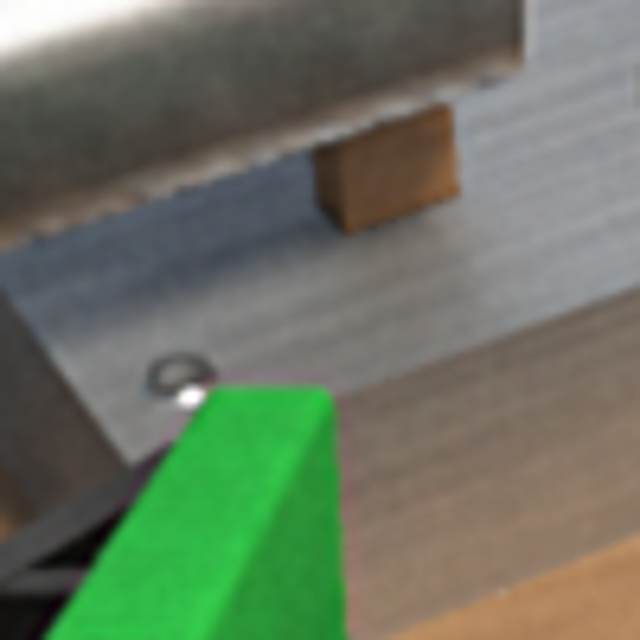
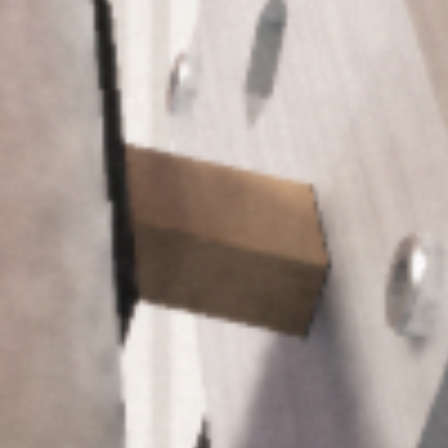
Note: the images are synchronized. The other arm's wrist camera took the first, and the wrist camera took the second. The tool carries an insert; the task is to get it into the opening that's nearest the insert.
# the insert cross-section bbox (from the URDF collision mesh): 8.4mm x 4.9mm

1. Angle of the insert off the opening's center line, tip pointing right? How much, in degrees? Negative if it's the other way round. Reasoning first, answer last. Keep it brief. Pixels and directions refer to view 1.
Tip at (388, 195)
10 mm back along its center line: (374, 69)
If it were straight, that would be at (374, 68)
The difference has a component of 0.5 px right
At about 15.7 px/mm, that's 0.5 / 15.7 = 0.0 mm
Its rear end leans asin(0.0 / 10) = 0° that way
=> 0
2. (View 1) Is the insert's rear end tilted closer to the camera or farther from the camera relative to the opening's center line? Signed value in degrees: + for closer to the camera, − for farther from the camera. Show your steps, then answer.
If it were straight, the insert would be seen about 54° from end-on
It's seen about 54° from end-on
Its rear end leans 54 - 54 = 0°
=> 0
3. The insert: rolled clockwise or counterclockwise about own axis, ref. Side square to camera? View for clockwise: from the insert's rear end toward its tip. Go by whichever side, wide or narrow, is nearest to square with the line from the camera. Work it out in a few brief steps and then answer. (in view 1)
Across its tip, its midline runs from (330, 215) to (444, 175)
Square to the camera, that would run from (323, 200) to (451, 189)
So it's rolled about 23° counterclockwise
=> Counterclockwise
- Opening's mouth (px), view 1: (387, 196)
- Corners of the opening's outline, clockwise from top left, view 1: (310, 197), (428, 156), (464, 195), (344, 237)
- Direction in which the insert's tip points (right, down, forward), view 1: [-0.01, 0.73, 0.68]
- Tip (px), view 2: (306, 259)
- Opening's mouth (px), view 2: (308, 262)
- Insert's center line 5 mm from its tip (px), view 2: (218, 239)
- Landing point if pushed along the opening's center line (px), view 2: (309, 260)
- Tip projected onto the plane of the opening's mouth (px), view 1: (388, 197)
